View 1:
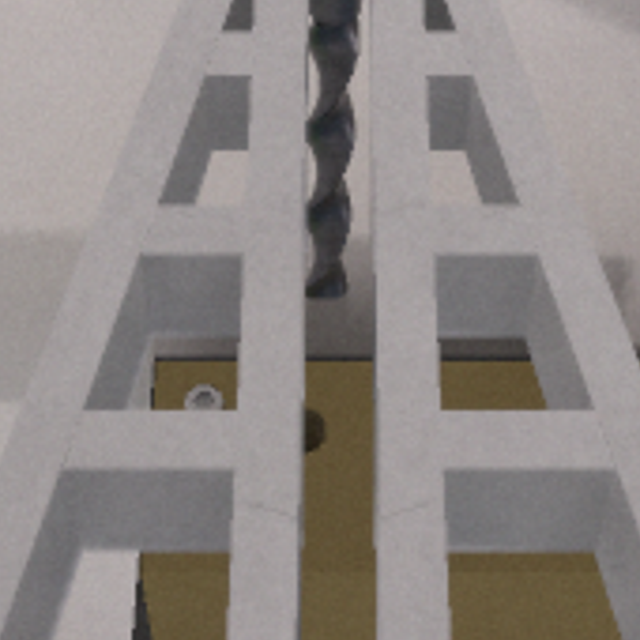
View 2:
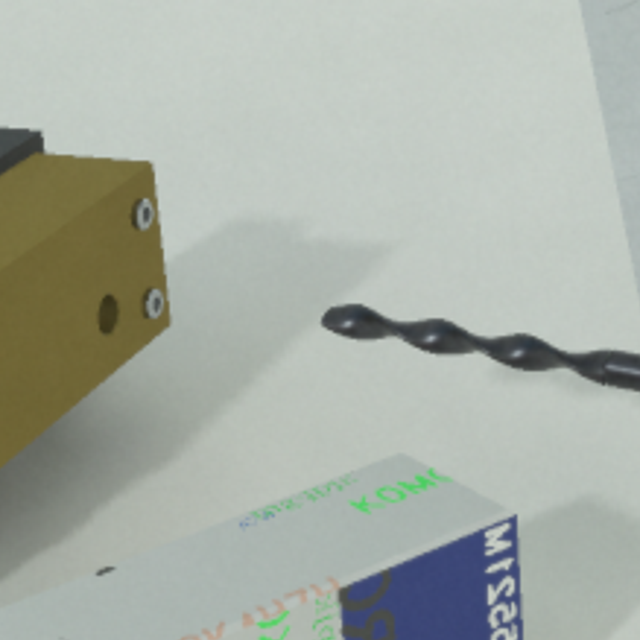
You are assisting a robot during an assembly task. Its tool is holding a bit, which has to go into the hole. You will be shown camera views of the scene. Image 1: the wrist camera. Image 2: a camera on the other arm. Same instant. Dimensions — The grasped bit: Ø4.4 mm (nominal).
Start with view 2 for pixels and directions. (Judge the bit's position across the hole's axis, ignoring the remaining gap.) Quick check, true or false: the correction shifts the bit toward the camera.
False
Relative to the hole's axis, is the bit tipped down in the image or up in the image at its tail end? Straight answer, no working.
down
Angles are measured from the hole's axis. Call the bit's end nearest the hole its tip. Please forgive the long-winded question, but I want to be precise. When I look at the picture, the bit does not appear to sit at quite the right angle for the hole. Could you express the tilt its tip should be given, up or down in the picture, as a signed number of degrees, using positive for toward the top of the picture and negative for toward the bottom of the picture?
-4.0°
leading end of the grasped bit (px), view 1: (323, 291)
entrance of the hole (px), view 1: (301, 429)
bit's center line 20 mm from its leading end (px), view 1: (328, 148)
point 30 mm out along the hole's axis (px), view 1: (296, 271)
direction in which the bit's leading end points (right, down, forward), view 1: [-0.03, 0.74, 0.68]
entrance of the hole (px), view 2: (109, 314)
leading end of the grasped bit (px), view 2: (328, 316)
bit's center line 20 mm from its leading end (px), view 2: (477, 343)
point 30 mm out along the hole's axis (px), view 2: (315, 337)
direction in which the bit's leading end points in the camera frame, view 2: [-0.89, -0.16, 0.42]
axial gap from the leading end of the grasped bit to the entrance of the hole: 33.3 mm
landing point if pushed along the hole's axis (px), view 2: (95, 292)
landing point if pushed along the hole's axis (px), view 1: (325, 466)
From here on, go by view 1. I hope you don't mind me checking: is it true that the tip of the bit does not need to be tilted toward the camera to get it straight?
Yes
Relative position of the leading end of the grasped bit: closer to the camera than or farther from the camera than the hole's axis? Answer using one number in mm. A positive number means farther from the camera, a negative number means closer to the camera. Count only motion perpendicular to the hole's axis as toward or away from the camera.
-4.3
